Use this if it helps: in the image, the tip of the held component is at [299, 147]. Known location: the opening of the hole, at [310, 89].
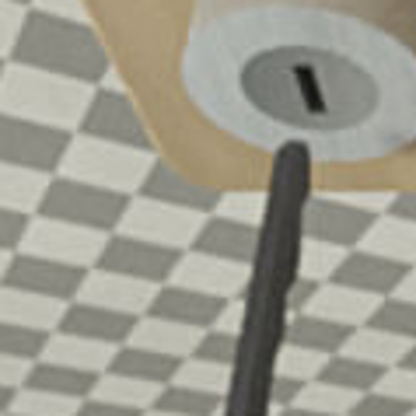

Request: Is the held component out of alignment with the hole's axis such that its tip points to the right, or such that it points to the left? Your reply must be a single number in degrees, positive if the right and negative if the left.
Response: 0
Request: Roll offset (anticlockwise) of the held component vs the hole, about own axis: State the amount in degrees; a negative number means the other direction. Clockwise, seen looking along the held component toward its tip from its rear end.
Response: 0
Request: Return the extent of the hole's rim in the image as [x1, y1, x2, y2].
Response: [291, 63, 328, 113]
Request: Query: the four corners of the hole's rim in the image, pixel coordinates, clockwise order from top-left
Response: [291, 63], [311, 63], [328, 113], [308, 113]
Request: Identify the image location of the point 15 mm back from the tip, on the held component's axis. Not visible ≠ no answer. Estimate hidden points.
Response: [274, 280]
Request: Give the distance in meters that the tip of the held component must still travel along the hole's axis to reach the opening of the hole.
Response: 0.0073 m
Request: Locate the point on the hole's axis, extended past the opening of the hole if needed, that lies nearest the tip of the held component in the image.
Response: [299, 147]
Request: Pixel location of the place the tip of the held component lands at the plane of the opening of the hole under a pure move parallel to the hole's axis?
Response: [310, 89]
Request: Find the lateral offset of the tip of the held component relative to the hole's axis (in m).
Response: 0.0000
